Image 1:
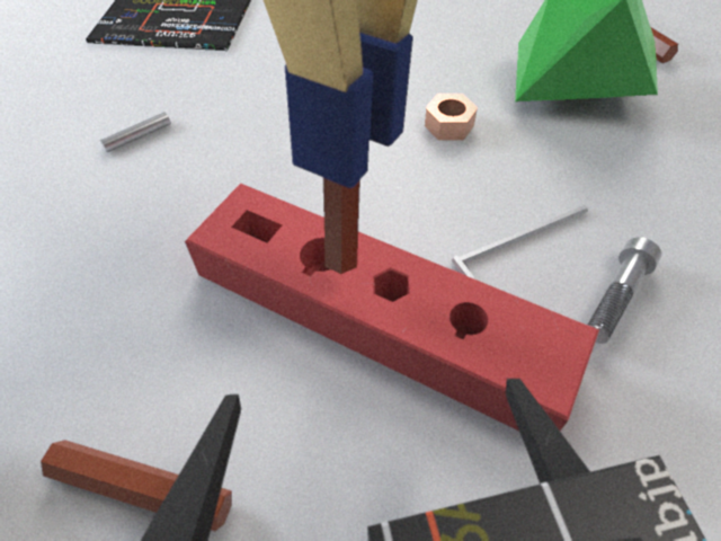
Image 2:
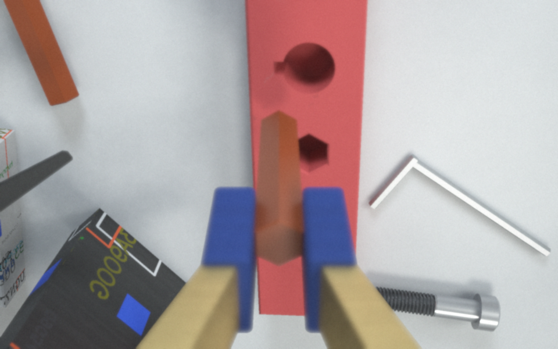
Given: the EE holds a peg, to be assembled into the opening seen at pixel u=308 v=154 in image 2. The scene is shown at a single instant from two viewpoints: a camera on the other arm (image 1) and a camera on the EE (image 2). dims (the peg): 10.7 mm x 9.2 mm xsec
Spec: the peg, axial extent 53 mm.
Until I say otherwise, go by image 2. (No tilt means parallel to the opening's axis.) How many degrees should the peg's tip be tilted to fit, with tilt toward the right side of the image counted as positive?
5°

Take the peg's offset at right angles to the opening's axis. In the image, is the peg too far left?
Yes

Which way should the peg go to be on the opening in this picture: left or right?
right

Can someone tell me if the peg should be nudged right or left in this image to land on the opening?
It should be nudged right.

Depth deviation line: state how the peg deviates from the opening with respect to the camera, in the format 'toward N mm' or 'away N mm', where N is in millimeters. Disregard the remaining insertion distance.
toward 12.1 mm

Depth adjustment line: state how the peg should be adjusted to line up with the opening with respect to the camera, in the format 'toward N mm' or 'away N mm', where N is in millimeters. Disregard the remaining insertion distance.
away 12.1 mm
